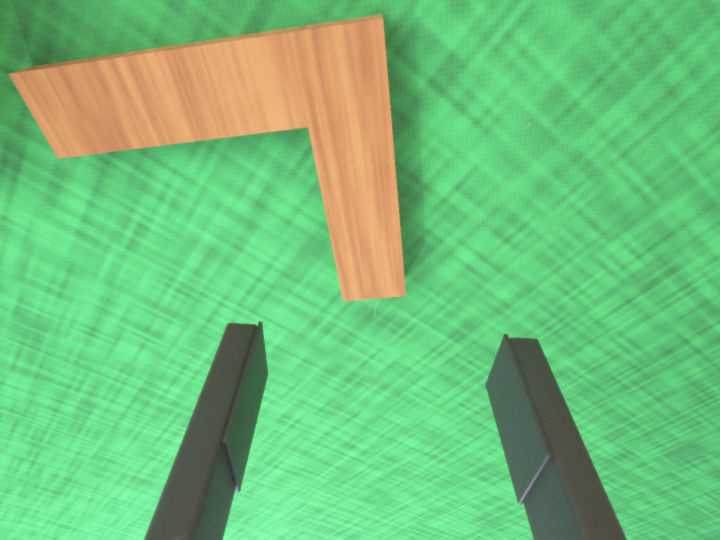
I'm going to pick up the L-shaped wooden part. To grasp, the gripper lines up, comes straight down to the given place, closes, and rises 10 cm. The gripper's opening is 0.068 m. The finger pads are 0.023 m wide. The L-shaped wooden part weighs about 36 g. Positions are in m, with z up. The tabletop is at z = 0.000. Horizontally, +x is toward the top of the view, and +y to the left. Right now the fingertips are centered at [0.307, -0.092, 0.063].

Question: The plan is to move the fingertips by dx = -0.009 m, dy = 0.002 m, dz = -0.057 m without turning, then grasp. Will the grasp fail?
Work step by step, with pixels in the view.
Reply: Open fingertips: [291, 261] and [453, 270]
Their height above the table: 0.006 m
Way in: clear.
The fingers overlap it by 0.005 m from their tips.
Width at the pads: 0.031 m
Once gripped, the pads press on it head-on.
Weight: about 36 g
Center of mass: [277, 145], 0.061 m horizontally from the middle of where it's gripped
The pads can hold that.
Answer: No
